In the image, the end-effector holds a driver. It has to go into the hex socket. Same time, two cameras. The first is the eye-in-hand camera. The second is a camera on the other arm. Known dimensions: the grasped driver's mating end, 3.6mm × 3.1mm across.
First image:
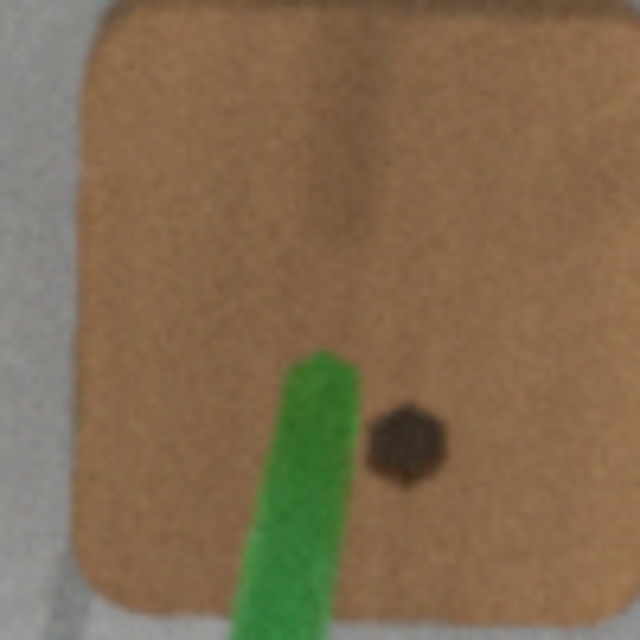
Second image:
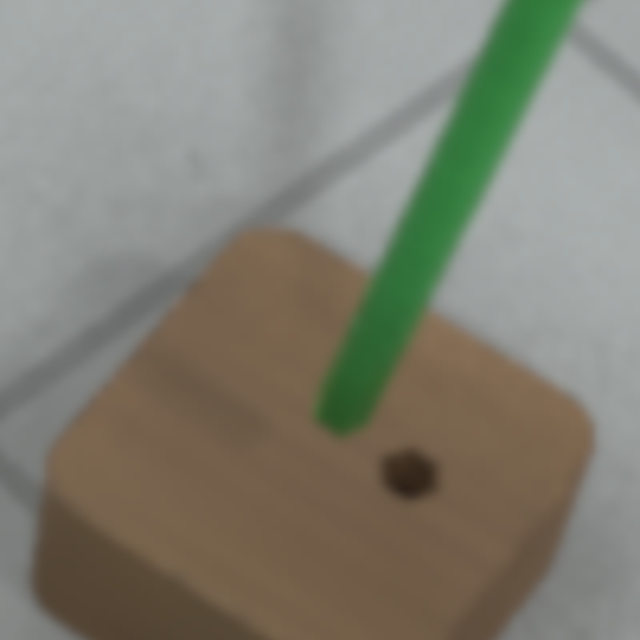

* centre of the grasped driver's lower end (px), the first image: (323, 388)
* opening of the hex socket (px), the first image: (406, 446)
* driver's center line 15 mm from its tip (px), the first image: (302, 506)
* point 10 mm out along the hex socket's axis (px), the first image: (415, 491)
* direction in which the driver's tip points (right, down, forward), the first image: [0.11, -0.47, 0.88]
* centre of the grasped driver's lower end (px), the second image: (340, 413)
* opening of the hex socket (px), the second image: (409, 474)
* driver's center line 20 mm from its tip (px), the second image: (418, 253)
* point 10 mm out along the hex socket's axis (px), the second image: (436, 382)
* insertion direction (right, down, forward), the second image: [0.00, 0.52, 0.86]
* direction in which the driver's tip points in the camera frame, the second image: [-0.06, 0.39, 0.92]
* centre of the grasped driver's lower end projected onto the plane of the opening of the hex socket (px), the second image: (321, 484)
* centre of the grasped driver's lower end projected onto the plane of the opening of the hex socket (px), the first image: (320, 356)
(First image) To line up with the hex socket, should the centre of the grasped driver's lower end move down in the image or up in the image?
down
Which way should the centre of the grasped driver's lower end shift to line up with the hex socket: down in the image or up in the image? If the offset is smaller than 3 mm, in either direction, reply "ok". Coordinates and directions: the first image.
down
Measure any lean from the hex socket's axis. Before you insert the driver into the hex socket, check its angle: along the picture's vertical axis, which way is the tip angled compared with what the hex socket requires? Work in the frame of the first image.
Up
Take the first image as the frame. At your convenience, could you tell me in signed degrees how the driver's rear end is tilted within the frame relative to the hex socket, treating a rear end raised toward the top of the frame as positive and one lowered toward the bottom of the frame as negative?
-7.5°
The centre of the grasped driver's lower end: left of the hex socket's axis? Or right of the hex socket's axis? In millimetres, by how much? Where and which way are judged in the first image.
3.8 mm left
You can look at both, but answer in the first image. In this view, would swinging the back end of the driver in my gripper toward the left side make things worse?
Yes
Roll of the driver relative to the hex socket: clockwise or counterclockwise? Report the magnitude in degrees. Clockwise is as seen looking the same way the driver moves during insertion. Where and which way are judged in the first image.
1.2° counterclockwise
